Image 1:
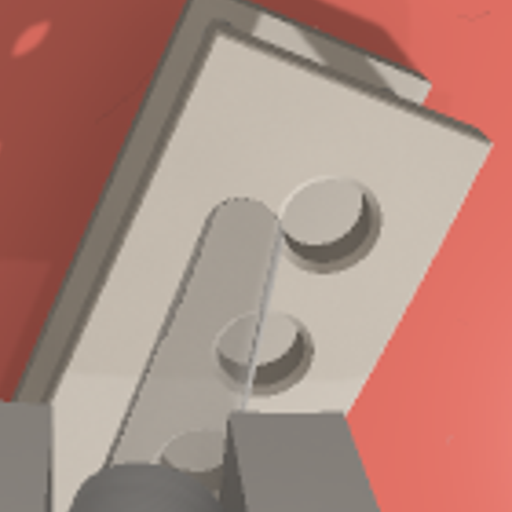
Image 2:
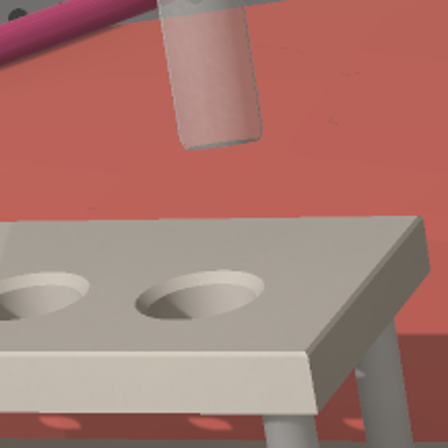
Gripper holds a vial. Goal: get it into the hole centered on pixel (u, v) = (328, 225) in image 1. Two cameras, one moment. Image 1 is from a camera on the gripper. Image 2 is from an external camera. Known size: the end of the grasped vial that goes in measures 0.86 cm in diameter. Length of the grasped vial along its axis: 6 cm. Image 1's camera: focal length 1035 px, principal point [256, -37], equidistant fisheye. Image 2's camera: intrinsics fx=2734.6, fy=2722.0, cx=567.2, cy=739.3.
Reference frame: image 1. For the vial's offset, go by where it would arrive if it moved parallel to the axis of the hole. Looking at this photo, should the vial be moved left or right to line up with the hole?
It should be moved right.
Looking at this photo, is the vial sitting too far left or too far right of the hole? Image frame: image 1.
It's sitting too far left.
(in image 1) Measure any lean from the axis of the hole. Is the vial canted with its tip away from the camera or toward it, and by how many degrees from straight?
Tip away from the camera, 6°
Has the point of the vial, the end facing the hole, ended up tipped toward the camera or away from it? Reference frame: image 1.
Away from it
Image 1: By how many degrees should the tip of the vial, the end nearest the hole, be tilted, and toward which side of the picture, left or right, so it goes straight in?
12° to the left
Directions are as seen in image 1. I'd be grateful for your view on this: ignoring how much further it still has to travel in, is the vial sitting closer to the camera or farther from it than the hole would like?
closer
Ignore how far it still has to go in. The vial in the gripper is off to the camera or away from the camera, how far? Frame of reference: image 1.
To the camera, 8.5 mm.
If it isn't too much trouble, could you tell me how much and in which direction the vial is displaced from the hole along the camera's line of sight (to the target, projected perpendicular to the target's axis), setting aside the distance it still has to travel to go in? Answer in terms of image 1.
8.5 mm toward the camera
